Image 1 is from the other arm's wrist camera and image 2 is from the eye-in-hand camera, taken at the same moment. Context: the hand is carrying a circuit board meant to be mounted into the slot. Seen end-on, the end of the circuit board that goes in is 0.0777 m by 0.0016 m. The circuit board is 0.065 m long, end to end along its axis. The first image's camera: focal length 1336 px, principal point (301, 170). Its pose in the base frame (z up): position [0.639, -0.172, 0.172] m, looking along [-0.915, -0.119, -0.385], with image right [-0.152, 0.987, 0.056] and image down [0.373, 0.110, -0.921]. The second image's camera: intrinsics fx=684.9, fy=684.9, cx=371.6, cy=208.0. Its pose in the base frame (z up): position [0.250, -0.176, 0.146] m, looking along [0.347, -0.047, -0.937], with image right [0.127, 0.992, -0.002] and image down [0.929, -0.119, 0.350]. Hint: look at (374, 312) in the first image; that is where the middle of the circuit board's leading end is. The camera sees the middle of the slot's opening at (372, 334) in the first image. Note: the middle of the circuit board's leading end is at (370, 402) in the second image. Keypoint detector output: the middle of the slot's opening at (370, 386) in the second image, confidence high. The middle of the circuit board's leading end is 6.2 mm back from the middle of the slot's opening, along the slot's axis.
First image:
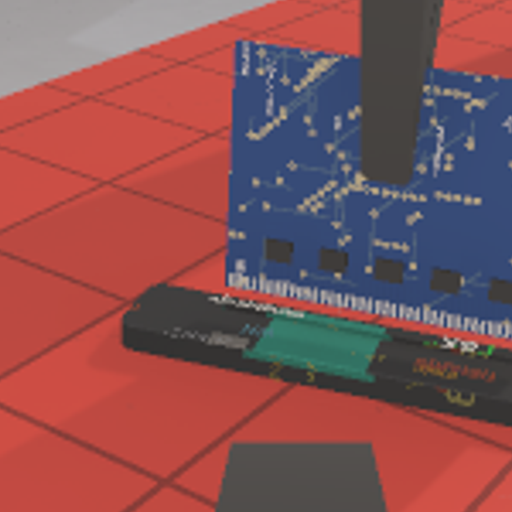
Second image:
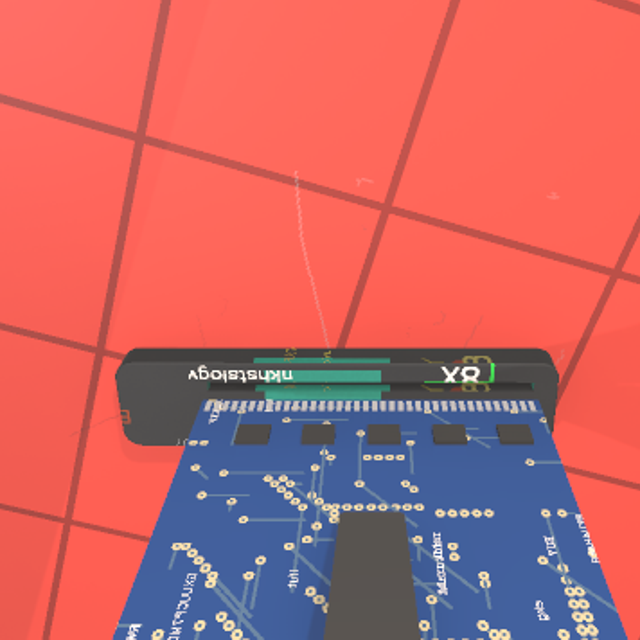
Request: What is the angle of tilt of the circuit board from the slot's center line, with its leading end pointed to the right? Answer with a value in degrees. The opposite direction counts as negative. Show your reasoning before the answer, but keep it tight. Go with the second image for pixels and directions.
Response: Leading end at (370, 402)
30 mm back along its center line: (370, 499)
If it were straight, that would be at (370, 499)
The difference has a component of 0.3 px to the right
At about 5.23 px/mm, that's 0.3 / 5.23 = 0.1 mm
Its tail end leans asin(0.1 / 30) = 0° that way
Answer: 0

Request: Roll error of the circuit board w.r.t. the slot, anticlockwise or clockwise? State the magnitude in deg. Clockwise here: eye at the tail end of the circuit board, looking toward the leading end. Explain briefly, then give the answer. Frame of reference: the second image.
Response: Across its leading end, its midline runs from (210, 402) to (530, 402)
Matched to the slot, that would run from (210, 402) to (530, 402)
So it's rolled about 0°
Answer: 0°
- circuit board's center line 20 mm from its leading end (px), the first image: (381, 240)
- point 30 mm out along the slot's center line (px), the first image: (382, 225)
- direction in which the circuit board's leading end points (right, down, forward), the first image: [-0.06, 0.92, 0.38]
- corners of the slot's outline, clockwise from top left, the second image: (210, 382), (530, 382), (529, 391), (211, 390)
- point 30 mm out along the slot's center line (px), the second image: (370, 475)
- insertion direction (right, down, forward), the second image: [0.00, -0.35, 0.94]
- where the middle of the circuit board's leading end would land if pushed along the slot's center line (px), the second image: (370, 386)
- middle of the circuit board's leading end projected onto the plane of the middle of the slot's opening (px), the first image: (372, 334)

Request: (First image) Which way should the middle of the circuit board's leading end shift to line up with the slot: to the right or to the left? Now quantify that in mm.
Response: 0.0 mm
